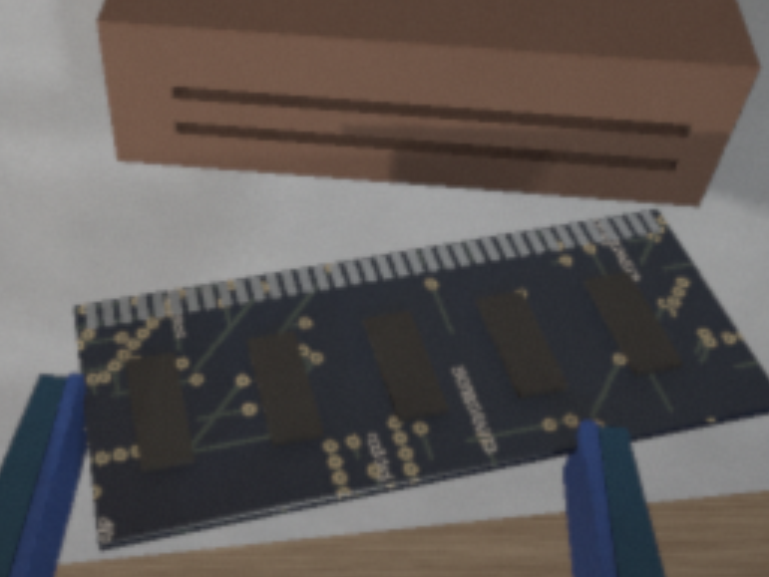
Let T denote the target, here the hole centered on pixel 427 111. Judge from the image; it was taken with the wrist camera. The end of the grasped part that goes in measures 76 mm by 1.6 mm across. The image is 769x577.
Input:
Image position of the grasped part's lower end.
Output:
(378, 258)

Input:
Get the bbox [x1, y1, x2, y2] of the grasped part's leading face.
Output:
[86, 209, 645, 310]

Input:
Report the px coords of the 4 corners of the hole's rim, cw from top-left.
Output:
(176, 86), (687, 124), (682, 136), (177, 99)

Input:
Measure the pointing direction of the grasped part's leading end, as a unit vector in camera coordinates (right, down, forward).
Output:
[-0.22, -0.70, 0.68]

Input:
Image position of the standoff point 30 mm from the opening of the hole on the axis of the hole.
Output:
(426, 265)

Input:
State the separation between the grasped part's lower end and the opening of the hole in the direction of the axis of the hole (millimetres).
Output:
32 mm

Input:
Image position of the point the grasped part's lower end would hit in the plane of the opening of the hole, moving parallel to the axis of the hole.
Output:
(385, 92)

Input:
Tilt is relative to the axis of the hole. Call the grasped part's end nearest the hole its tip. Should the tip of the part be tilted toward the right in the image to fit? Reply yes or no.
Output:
yes

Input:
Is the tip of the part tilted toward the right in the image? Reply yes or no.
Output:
no

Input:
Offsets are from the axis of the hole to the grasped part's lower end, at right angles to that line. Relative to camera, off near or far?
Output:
Near

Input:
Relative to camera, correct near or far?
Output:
Far

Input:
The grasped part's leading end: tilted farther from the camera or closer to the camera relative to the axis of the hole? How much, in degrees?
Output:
Closer, 1°
